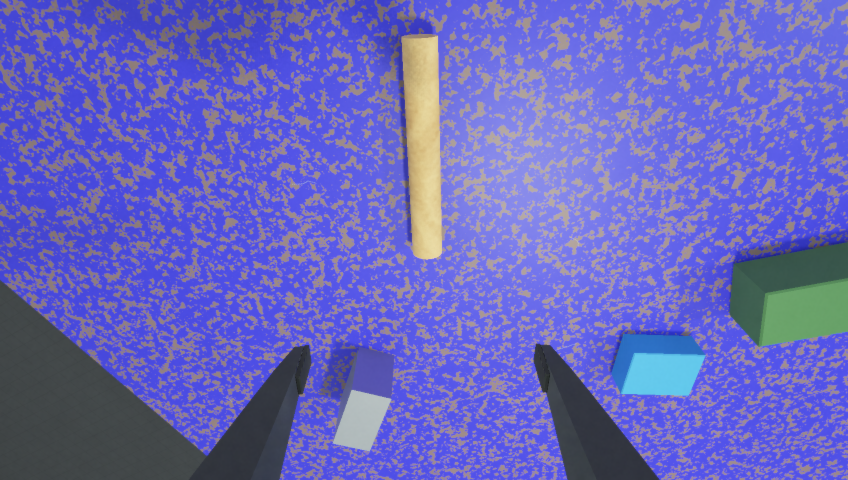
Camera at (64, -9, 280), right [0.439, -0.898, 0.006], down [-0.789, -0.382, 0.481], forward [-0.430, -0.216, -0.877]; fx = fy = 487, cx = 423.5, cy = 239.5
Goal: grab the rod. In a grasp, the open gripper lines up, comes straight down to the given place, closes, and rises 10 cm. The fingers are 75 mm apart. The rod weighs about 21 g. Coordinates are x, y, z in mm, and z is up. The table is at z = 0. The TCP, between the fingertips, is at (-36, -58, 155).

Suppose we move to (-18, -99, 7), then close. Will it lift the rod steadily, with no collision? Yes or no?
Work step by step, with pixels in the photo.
Open fingertips: (433, 186) and (558, 186)
Their height above the table: 7 mm
Way in: a finger hits the rod at (428, 198).
Answer: No

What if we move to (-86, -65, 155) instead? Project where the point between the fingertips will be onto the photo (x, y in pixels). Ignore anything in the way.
(381, 449)

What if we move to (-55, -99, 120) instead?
(487, 358)

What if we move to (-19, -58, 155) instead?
(446, 314)
